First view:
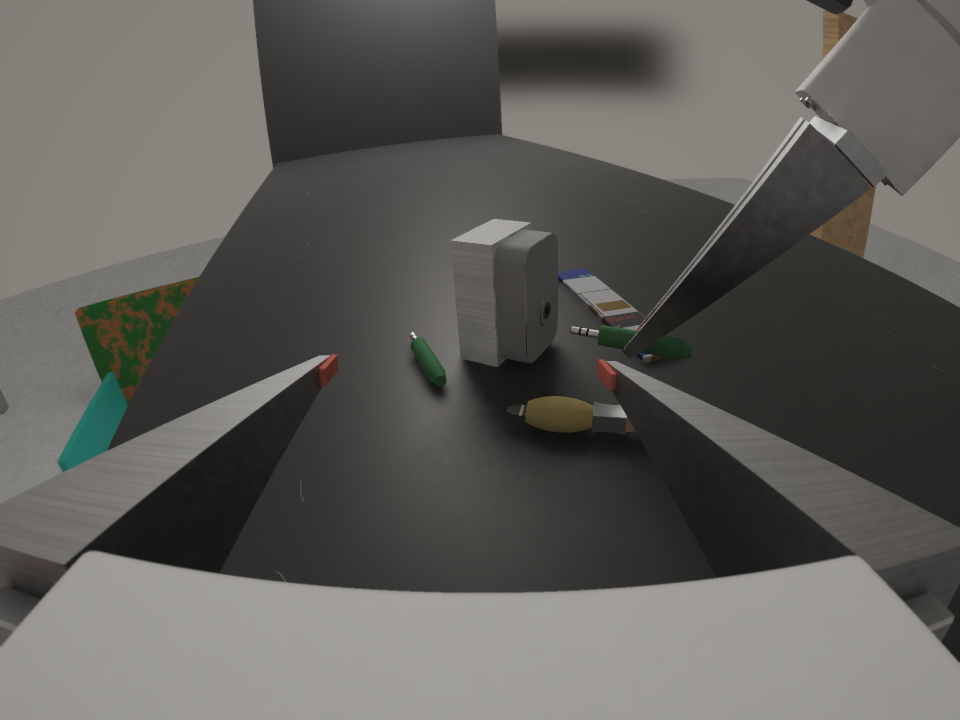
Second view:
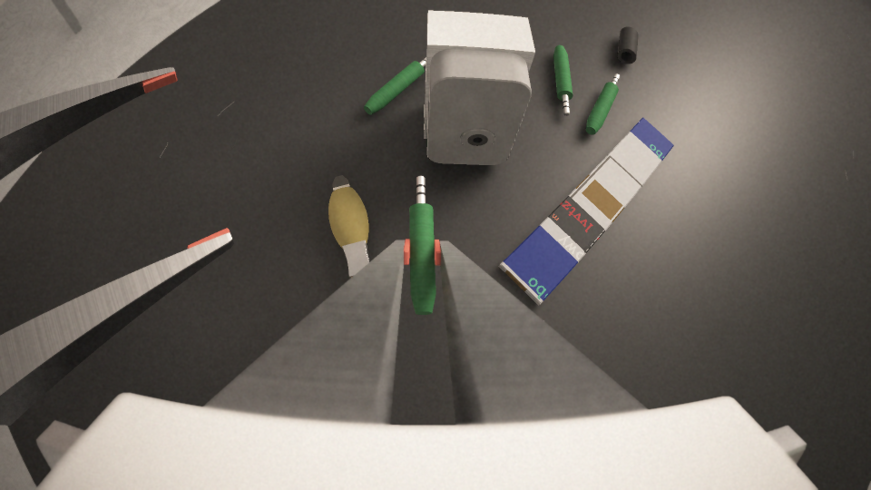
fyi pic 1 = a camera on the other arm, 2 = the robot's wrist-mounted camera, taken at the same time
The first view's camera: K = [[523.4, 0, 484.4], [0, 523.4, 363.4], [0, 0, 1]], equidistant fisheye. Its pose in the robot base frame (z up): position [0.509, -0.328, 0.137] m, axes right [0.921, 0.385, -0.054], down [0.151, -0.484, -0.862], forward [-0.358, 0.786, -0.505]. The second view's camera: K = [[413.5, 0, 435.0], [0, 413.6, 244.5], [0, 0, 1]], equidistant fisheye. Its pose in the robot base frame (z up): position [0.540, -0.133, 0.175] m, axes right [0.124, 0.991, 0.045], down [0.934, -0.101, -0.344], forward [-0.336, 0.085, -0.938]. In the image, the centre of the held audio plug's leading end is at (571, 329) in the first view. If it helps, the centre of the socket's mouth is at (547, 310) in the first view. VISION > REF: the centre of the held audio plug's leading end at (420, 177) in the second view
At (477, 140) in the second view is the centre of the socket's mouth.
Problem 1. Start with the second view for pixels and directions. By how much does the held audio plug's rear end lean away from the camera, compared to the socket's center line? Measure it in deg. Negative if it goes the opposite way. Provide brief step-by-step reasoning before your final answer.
If it were straight, the held audio plug would be seen about 60° from end-on
It's seen about 60° from end-on
Its rear end leans 60 - 60 = 0°
Final answer: 0
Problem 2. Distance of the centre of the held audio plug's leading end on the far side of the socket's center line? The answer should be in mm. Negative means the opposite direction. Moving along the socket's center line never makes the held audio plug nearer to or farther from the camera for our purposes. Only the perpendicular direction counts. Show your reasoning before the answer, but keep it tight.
The second view: tip at (420, 177), socket at (477, 140)
The first view: tip at (571, 329), socket at (547, 310)
Let g be the gap along the axis, d the offset away from the second view's camera, and s the offset to the right in the second view
s ≈ -24.3 mm
In the second view it looks 13.5 mm out along the axis: 0.82 g + 0.57 d + 0.05 s = 13.5
In the first view it looks 6.5 mm across the axis (down is positive): 0.85 d - 0.52 s = 6.5
Solving: g = 23.0 mm, d = -7.2 mm
Final answer: -7.2
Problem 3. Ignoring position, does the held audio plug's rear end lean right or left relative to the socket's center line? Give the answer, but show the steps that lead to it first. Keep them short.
Tip at (420, 177)
50 mm back along its center line: (423, 299)
If it were straight, that would be at (418, 300)
The difference has a component of 5.3 px right
At about 2.79 px/mm, that's 5.3 / 2.79 = 1.9 mm
Its rear end leans asin(1.9 / 50) = 2° that way, so its tip points left
Final answer: Right
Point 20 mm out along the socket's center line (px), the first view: (583, 317)
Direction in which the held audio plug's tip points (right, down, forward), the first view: [-0.88, -0.18, 0.43]
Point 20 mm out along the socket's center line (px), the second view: (479, 179)
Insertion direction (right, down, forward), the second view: [0.00, -0.94, 0.34]
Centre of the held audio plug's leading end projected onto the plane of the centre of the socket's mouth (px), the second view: (421, 131)
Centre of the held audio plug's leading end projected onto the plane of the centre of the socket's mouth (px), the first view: (525, 320)
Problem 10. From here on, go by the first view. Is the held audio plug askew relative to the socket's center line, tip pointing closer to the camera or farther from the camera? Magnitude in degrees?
Closer, 1 degree
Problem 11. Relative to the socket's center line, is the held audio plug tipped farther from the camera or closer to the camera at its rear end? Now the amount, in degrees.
Farther, 1 degree
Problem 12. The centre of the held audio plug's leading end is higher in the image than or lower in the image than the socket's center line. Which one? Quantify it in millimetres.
Lower, 6.8 mm
